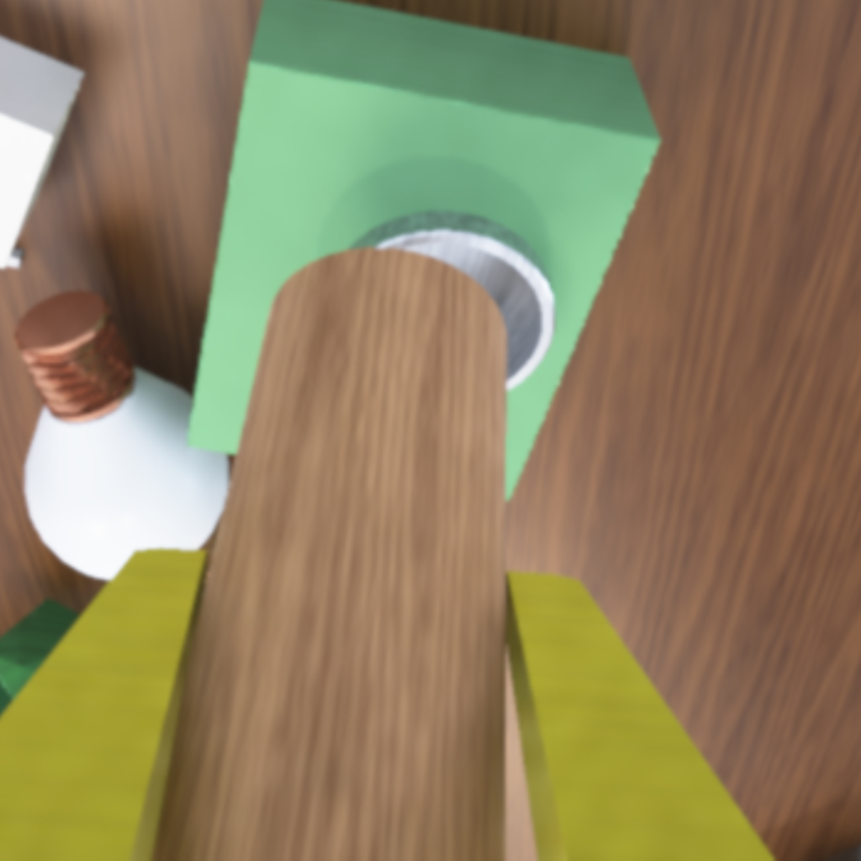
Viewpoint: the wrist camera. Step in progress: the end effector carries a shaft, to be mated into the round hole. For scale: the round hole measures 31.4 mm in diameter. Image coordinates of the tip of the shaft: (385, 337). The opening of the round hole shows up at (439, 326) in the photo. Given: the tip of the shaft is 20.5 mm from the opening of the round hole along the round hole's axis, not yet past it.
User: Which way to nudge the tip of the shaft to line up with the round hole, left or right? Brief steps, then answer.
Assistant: Leading end at (385, 337), round hole at (439, 326)
Gap along the axis ≈ 20.5 mm
Pushed straight in, it lands at (386, 246)
Its miss has a component of 50.7 px left
Scale that way ≈ 6.72 px/mm
Offset = 50.7 / 6.72 = 7.5 mm
So: Right

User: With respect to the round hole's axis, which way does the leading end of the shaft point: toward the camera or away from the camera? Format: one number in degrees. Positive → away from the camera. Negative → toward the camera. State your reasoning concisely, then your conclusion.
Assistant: Leading end at (385, 337)
50 mm back along its center line: (343, 704)
If it were straight, that would be at (381, 681)
The difference has a component of 25.8 px away from the camera
At about 6.1 px/mm, that's 25.8 / 6.1 = 4.2 mm
Its rear end leans asin(4.2 / 50) = 5° that way, so its leading end points toward the camera
So: -5

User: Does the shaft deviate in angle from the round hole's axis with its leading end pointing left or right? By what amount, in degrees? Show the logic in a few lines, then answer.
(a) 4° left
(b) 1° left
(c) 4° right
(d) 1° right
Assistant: Leading end at (385, 337)
50 mm back along its center line: (343, 704)
If it were straight, that would be at (381, 681)
The difference has a component of 40.3 px left
At about 10.43 px/mm, that's 40.3 / 10.43 = 3.9 mm
Its rear end leans asin(3.9 / 50) = 4° that way, so its leading end points right
So: c

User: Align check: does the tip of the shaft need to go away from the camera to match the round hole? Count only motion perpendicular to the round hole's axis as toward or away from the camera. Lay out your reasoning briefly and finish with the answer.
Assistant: Leading end at (385, 337), round hole at (439, 326)
Gap along the axis ≈ 20.5 mm
Pushed straight in, it lands at (386, 246)
Its miss has a component of 81.1 px toward the camera
Scale that way ≈ 5.3 px/mm
Offset = 81.1 / 5.3 = 15.3 mm
So: Yes

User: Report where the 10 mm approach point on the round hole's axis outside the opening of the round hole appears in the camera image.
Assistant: (441, 370)

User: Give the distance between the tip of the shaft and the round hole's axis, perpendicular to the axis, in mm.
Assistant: 17.1 mm
